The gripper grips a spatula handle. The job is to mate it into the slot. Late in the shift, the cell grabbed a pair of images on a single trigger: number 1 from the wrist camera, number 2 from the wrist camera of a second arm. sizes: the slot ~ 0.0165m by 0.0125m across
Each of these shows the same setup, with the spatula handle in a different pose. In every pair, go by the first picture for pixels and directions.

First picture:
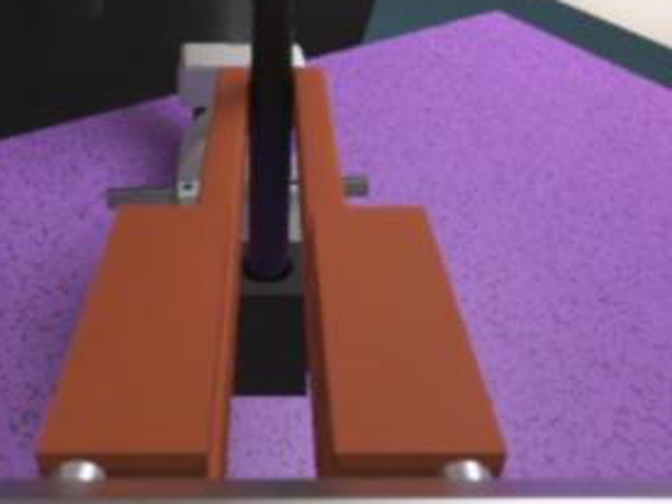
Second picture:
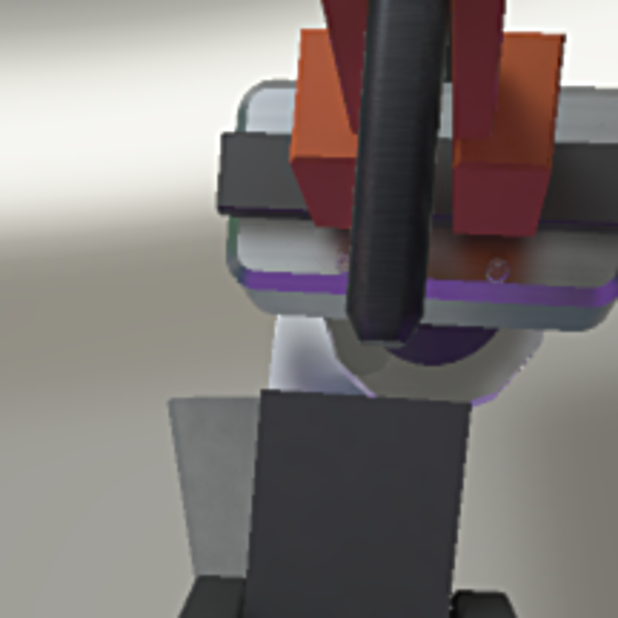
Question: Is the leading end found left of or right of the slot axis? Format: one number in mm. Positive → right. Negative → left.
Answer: 0.4
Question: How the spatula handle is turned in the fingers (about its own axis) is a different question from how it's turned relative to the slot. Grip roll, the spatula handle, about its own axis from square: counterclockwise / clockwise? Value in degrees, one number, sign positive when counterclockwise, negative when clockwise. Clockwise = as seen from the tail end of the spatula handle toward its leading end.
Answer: 1
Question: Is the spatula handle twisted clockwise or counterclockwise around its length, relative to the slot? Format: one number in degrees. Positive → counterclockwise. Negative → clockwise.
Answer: 1

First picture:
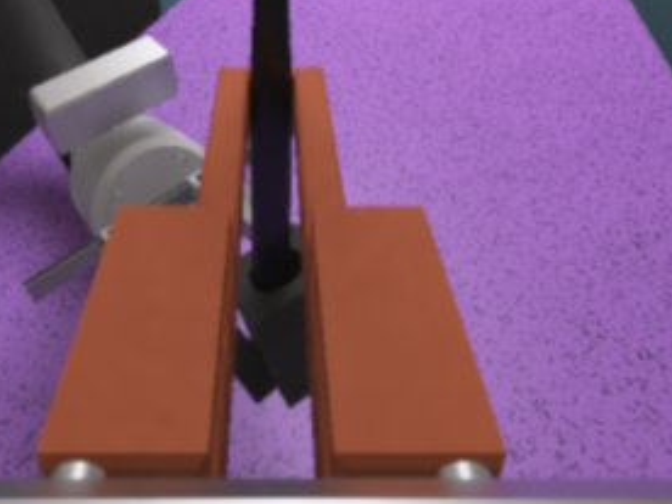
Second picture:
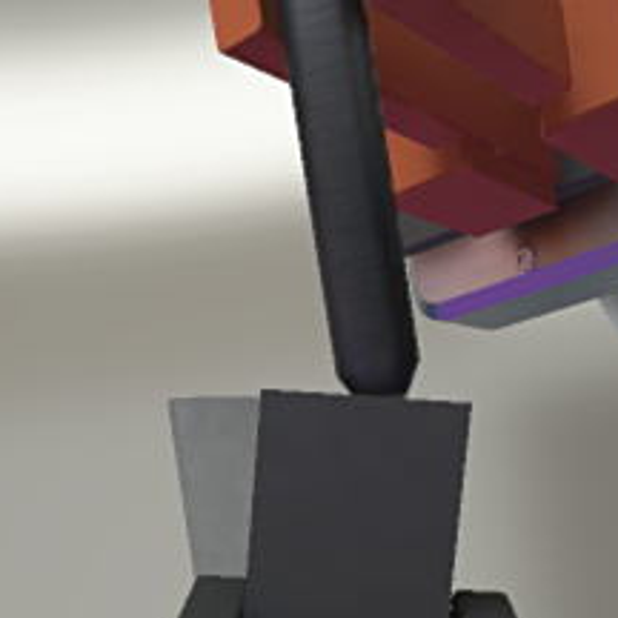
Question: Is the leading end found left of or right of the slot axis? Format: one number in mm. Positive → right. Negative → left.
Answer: -1.4
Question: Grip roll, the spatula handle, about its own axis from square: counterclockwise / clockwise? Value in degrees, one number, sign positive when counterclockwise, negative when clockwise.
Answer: 22
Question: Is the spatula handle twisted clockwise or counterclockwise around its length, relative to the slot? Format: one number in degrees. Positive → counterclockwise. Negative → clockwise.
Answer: -6

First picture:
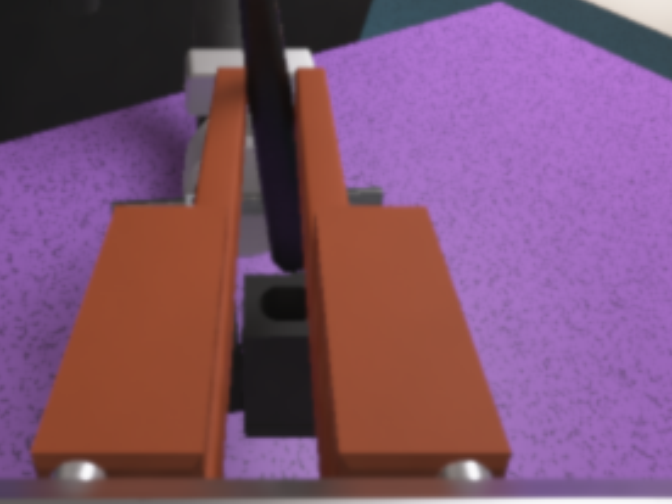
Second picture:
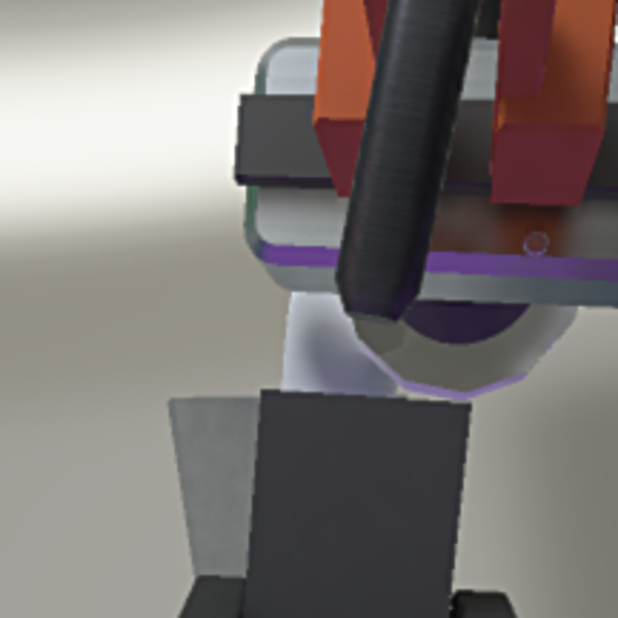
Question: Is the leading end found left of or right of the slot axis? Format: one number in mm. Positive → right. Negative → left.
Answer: 0.8
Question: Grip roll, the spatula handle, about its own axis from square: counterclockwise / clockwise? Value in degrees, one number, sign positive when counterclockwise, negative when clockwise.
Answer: 0
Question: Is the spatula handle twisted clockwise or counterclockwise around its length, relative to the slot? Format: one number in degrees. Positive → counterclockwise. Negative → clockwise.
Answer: 0
